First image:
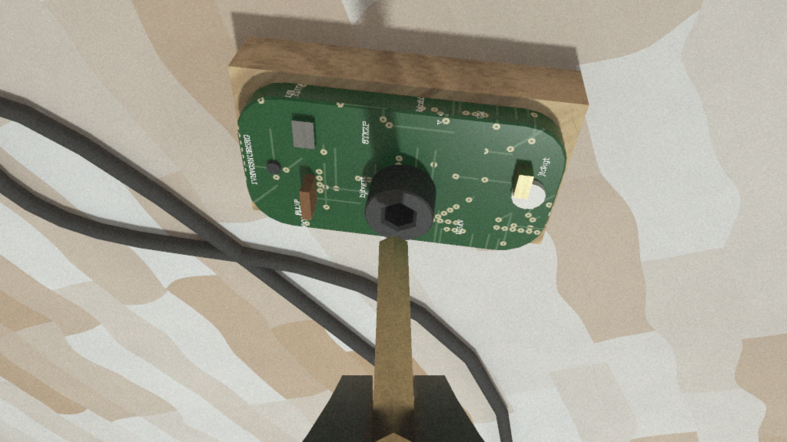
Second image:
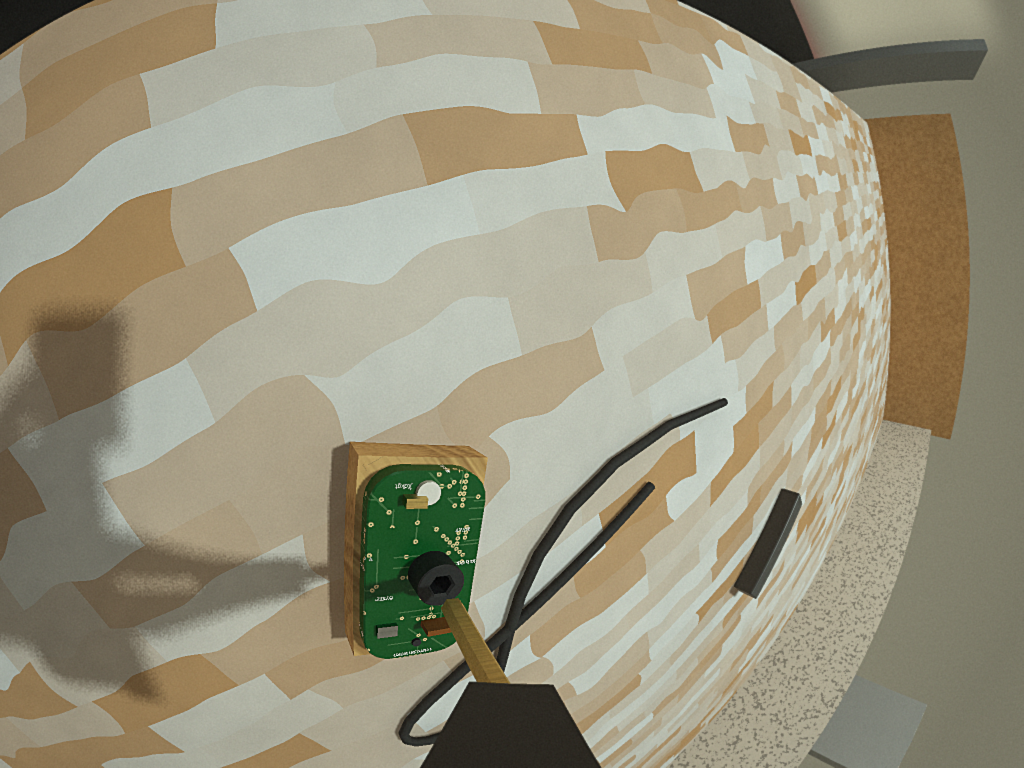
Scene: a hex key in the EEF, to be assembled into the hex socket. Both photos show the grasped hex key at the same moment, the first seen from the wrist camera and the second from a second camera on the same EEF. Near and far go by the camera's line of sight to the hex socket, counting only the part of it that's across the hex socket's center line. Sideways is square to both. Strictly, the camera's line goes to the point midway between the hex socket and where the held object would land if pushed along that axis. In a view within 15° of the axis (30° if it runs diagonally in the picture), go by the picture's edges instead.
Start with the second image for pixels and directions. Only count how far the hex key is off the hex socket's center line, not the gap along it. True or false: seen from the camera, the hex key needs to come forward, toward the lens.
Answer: False
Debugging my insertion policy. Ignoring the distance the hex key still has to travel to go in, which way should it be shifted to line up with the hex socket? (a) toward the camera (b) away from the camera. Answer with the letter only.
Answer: b
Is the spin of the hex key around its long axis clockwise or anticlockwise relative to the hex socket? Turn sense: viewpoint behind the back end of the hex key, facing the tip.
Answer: Anticlockwise
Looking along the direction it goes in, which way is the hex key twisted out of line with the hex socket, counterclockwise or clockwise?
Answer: It's twisted 4° counterclockwise out of line.
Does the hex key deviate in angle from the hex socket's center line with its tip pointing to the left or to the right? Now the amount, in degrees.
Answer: Right, 6°
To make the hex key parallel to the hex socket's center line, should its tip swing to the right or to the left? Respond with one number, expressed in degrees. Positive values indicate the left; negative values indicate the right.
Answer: 6
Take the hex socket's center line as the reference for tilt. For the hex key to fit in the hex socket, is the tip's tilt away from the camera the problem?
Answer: Yes
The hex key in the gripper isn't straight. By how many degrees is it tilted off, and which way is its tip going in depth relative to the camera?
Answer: 11°, tip away from the camera
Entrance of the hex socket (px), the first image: [398, 217]
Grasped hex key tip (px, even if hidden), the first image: [393, 247]
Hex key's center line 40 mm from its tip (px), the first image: [393, 395]
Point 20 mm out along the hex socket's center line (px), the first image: [388, 282]
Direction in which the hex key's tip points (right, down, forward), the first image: [0.00, -0.55, 0.83]
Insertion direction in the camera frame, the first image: [0.12, -0.69, 0.71]
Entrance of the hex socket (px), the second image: [441, 586]
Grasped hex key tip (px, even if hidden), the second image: [452, 606]
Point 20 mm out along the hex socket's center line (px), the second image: [470, 622]
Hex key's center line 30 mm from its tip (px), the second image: [484, 666]
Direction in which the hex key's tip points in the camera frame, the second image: [-0.37, -0.02, 0.93]
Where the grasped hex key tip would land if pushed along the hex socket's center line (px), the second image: [437, 586]
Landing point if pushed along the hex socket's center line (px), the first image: [399, 212]
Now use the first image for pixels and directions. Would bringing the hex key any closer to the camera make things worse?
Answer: Yes
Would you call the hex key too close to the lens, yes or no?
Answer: Yes
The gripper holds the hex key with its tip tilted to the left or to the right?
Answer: The tip is tilted to the left.
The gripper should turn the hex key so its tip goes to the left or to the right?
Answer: So the tip goes to the right.
